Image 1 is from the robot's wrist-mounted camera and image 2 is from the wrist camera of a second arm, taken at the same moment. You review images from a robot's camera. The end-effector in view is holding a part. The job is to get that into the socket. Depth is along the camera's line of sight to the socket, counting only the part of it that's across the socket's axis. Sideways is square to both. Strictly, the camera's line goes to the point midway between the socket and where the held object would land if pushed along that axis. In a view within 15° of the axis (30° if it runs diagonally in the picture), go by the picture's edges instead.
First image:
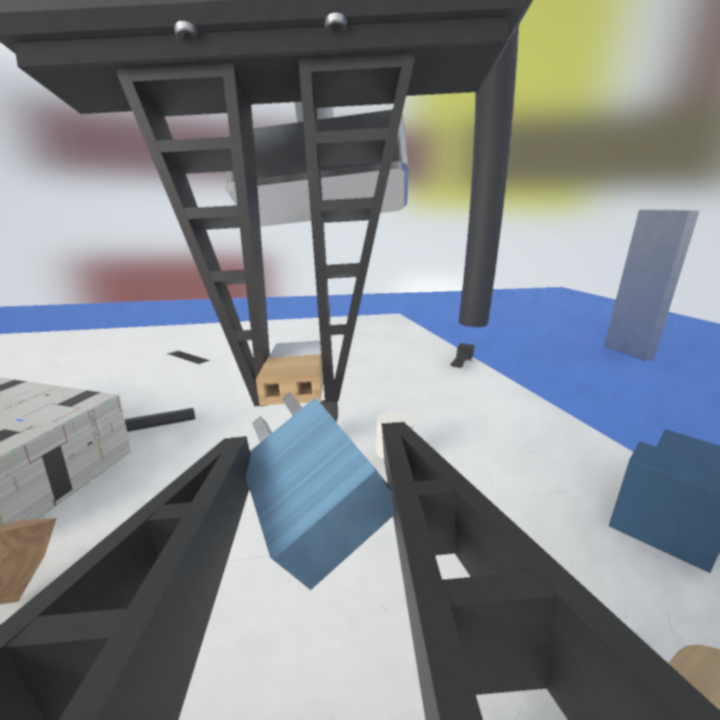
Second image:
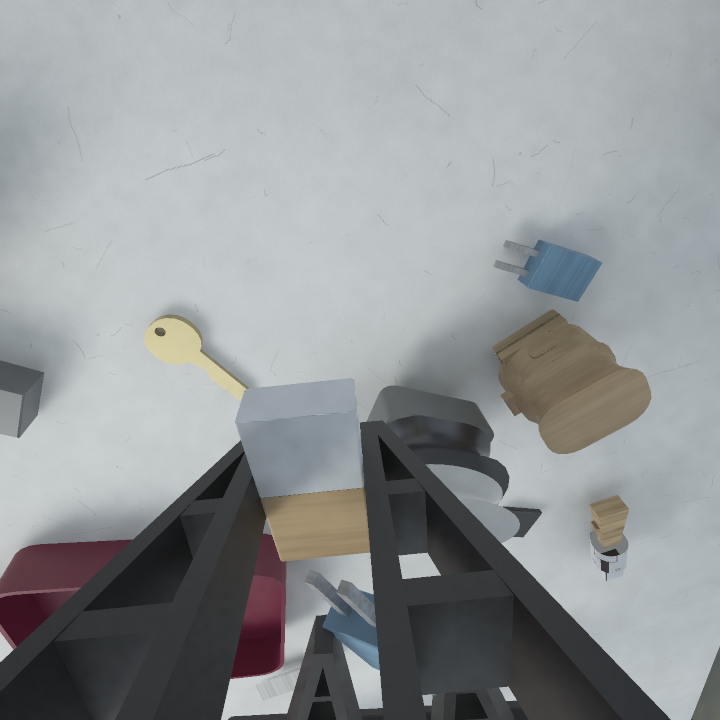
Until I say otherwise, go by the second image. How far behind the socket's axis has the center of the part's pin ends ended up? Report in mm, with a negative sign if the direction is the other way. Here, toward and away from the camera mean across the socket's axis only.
-0.4

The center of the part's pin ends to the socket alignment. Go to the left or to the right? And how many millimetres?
1.6 mm right

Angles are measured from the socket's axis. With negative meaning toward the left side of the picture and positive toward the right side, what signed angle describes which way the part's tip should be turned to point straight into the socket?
+21.5°

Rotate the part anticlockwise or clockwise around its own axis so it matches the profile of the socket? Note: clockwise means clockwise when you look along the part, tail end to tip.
Clockwise

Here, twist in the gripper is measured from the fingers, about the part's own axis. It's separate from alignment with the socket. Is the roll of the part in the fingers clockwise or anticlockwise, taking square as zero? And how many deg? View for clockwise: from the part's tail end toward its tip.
27.7° anticlockwise
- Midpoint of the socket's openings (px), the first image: (289, 390)
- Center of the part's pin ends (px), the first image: (274, 410)
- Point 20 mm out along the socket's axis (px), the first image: (276, 429)
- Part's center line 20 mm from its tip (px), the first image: (300, 456)
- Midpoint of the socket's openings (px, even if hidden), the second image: (326, 536)
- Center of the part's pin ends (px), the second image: (327, 582)
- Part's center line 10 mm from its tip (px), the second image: (351, 605)
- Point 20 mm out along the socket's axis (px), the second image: (339, 598)
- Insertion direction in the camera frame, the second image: [-0.09, -0.84, -0.54]
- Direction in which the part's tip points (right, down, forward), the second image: [-0.45, -0.73, -0.51]
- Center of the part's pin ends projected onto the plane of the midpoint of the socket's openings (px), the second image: (317, 541)
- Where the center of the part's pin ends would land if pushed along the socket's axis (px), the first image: (282, 387)
